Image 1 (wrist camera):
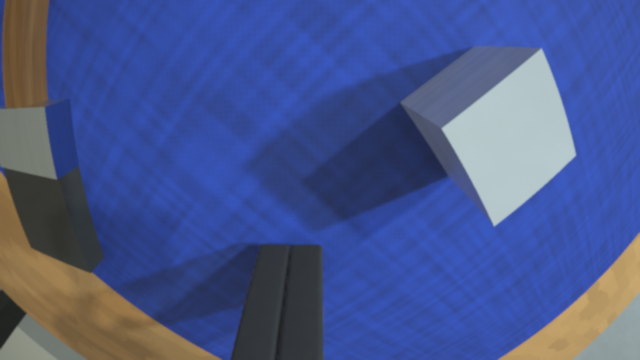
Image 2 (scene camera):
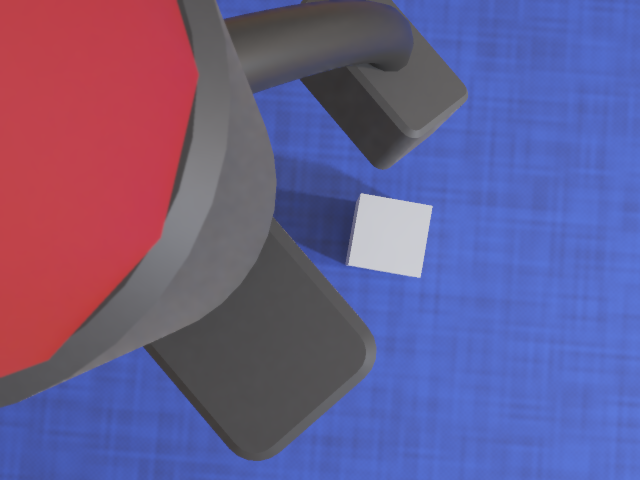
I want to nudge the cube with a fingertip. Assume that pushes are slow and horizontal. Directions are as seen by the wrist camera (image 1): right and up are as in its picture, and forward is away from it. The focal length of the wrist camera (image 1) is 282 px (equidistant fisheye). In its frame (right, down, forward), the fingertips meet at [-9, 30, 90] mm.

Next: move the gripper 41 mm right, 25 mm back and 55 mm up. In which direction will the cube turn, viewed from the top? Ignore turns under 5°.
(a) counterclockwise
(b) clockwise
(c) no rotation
b

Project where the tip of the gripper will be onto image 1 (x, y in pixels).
[443, 83]

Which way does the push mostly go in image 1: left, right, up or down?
up

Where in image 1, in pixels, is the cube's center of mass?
[488, 125]
